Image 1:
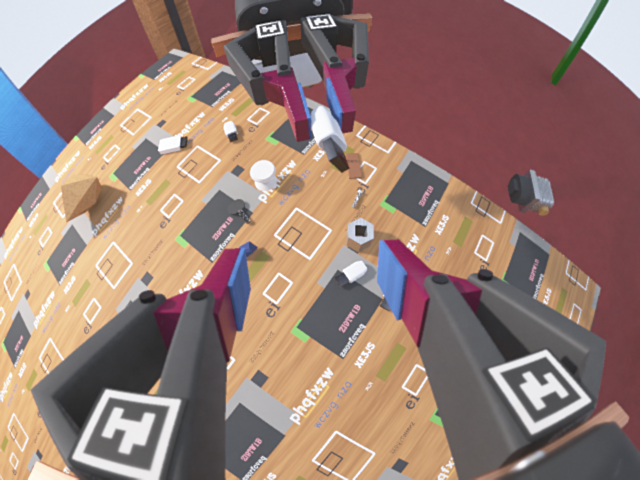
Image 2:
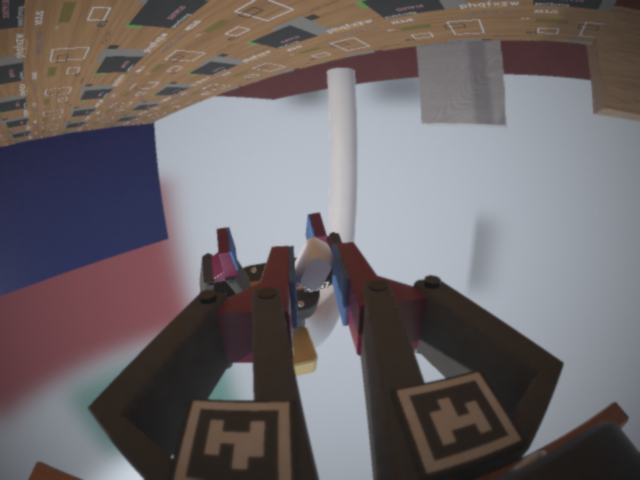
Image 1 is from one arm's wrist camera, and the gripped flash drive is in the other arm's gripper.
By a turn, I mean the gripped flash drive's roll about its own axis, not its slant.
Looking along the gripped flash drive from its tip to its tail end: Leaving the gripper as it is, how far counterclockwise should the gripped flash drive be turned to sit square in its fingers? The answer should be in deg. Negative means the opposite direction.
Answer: -30
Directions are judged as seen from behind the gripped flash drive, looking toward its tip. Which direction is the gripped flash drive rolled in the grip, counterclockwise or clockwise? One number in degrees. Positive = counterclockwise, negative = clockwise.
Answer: -30
